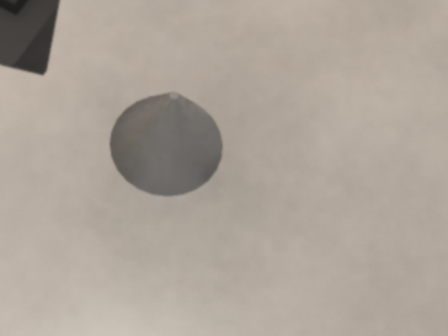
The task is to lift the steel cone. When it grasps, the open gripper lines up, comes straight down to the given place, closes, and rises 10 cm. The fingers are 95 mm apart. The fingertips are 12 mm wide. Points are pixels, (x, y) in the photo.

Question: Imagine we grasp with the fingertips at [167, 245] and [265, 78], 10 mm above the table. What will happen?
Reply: A finger catches its edge, and pushes it aside.
